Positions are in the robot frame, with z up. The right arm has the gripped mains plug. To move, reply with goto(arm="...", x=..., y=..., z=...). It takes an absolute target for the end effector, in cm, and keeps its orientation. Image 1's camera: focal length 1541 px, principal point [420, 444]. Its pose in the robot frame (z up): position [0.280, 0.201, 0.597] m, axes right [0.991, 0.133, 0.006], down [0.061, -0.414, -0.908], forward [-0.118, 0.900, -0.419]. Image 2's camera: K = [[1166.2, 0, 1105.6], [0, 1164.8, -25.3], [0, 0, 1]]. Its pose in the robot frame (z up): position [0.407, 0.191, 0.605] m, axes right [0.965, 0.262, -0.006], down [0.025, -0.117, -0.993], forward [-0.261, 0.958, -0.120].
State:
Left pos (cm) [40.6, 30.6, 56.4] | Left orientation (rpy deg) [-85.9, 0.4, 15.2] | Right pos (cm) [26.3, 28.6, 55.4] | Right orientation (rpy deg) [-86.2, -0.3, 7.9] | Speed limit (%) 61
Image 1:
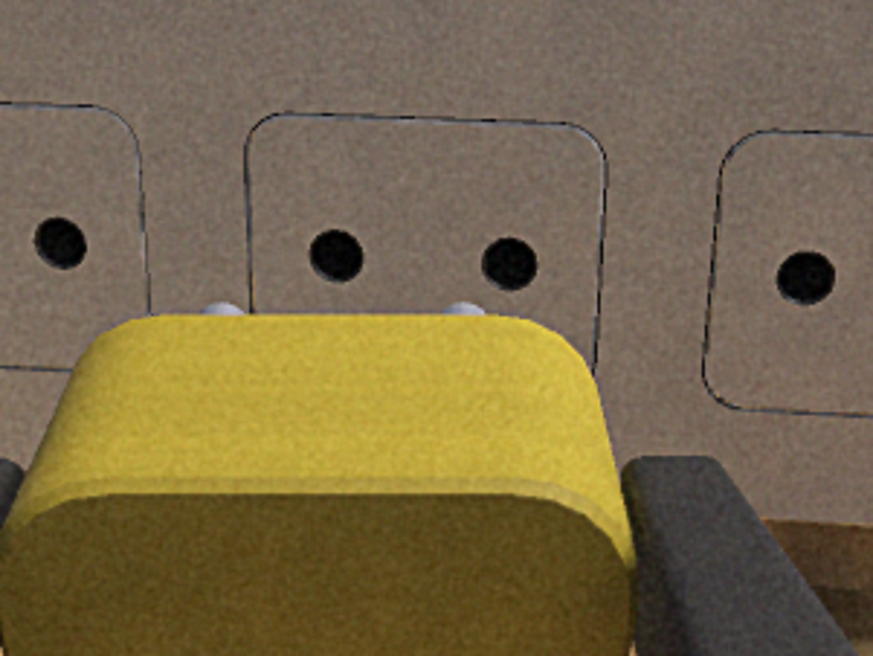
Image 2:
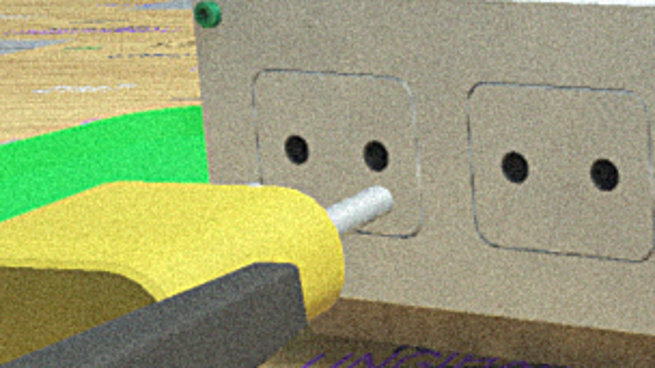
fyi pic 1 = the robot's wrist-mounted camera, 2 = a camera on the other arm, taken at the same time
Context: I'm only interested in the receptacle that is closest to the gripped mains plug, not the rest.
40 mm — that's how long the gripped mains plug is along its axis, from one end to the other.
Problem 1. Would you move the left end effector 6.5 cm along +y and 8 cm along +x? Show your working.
Now at [40.6, 30.6, 56.4]
Move by [8.0, 6.5, 0.0]
x: 40.6 + 8.0 = 48.6
y: 30.6 + 6.5 = 37.1
z: 56.4 + 0.0 = 56.4
Answer: goto(arm="left", x=48.6, y=37.1, z=56.4)

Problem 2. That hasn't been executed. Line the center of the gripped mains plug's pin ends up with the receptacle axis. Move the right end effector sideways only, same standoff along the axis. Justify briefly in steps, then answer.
Now at [26.3, 28.6, 55.4]
Move by [0.0, 0.0, -0.9]
x: 26.3 + 0.0 = 26.3
y: 28.6 + 0.0 = 28.6
z: 55.4 - 0.9 = 54.5
Answer: goto(arm="right", x=26.3, y=28.6, z=54.5)

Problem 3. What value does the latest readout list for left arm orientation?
[-85.9, 0.4, 15.2]
